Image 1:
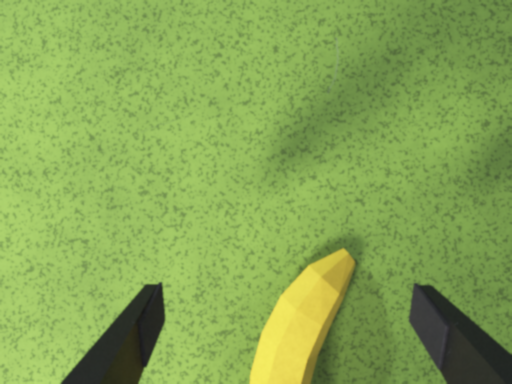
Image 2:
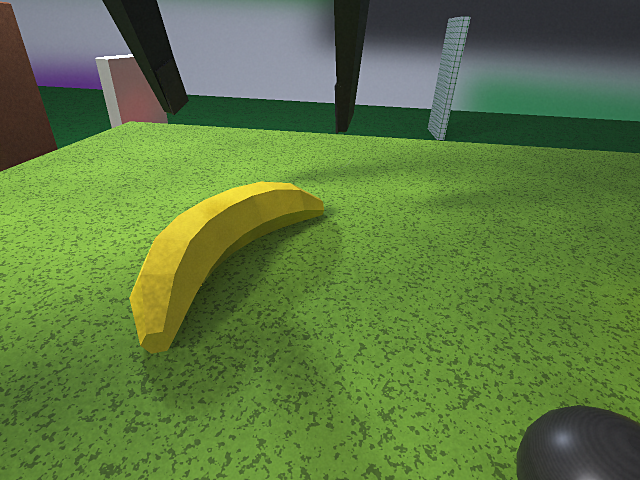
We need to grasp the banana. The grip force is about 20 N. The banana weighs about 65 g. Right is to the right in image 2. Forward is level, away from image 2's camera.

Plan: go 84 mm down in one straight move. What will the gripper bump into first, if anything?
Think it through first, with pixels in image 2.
Path of the gripper's tip: (256, 115) to (262, 241)
Height above the table: 61 mm to -24 mm
After 59 mm, a finger hits the table at (329, 229).
Answer: The table
